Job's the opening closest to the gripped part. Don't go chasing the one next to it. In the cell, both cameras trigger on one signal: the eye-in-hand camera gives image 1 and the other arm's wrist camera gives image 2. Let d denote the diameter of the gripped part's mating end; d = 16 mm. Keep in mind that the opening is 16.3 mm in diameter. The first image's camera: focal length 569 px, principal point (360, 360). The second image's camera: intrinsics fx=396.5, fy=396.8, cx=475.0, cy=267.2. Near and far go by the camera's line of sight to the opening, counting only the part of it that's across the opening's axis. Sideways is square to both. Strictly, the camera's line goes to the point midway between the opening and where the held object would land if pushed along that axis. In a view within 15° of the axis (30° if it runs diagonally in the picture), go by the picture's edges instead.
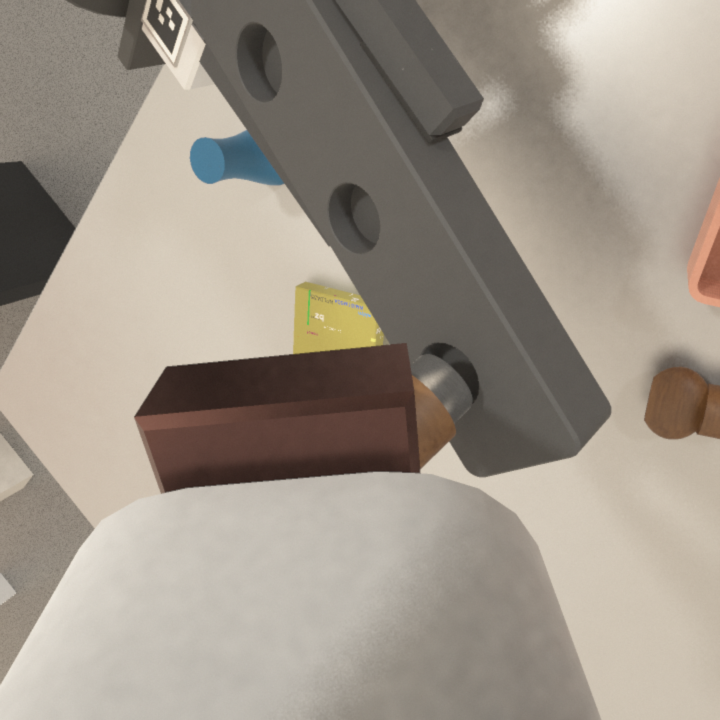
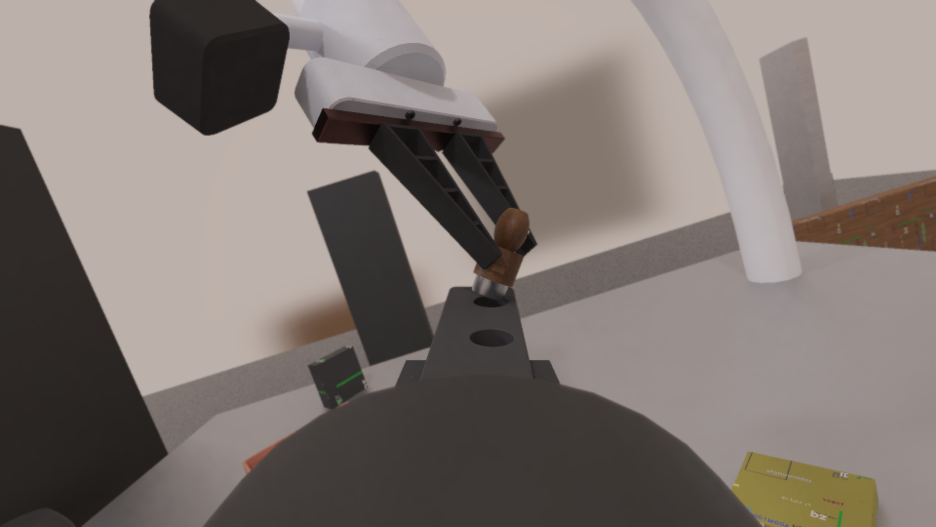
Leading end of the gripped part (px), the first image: (446, 380)
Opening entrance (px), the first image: (447, 376)
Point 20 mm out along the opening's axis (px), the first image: (391, 416)
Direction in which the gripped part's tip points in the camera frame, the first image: [0.72, -0.62, 0.29]
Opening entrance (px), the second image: (490, 301)
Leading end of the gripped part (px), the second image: (486, 295)
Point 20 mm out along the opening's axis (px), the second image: (491, 260)
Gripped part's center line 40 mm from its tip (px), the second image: (516, 215)
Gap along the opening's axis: 0.30 cm
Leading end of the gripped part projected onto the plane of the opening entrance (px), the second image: (486, 301)
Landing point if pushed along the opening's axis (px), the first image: (454, 374)
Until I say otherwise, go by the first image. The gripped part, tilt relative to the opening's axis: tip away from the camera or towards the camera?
Towards
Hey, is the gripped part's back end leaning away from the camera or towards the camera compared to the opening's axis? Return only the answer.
Away
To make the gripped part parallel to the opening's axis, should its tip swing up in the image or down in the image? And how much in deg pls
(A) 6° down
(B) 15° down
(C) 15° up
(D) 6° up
A
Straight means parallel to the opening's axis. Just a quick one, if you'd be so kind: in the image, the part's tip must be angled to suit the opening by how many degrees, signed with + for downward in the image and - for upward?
+6°
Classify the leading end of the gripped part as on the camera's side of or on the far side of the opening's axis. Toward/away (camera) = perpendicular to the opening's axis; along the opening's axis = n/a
Camera's side
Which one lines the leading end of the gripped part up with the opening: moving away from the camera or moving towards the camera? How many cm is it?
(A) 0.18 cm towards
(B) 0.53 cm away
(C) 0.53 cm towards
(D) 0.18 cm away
D
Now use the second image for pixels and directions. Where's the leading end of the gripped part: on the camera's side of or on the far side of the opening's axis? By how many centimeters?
Far side, 0.04 cm
